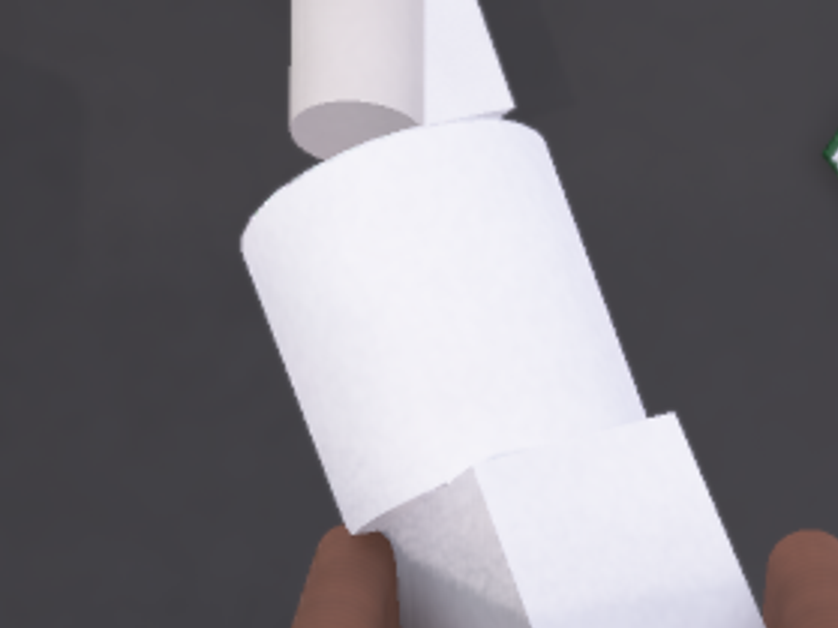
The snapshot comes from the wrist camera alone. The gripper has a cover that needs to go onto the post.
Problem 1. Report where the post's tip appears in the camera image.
[358, 135]
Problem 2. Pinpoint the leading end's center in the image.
[394, 198]
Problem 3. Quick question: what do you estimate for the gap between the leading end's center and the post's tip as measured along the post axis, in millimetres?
5.4
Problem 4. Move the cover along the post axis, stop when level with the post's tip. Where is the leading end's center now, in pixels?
[394, 111]
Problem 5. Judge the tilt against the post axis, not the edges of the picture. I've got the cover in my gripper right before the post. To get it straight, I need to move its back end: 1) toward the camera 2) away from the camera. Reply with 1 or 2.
1
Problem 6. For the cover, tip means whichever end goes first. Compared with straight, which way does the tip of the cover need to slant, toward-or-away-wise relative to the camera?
Away from the camera
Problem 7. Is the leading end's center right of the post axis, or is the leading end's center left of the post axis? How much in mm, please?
2.2 mm right
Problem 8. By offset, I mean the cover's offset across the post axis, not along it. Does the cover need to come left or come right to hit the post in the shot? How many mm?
Left, 2.2 mm
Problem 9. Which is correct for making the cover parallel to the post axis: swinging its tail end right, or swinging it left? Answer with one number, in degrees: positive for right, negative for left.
-20.5
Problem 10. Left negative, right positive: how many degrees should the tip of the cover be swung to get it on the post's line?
20.5°
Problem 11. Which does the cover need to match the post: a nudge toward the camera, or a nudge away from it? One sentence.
It needs a nudge away from the camera.
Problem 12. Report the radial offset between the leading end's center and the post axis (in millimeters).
3.9
